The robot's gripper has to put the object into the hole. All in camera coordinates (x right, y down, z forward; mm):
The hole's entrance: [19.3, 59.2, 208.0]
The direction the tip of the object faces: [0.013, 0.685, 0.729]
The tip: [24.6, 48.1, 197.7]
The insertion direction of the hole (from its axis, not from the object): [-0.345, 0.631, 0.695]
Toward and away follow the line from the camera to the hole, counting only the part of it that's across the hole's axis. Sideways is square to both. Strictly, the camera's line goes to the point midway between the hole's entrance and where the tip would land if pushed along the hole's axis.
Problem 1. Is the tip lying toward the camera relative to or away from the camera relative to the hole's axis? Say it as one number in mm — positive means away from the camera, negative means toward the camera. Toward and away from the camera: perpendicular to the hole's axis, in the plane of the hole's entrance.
1
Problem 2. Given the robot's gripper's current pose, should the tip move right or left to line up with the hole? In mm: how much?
right, 1 mm
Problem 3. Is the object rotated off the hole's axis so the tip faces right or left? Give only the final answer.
right
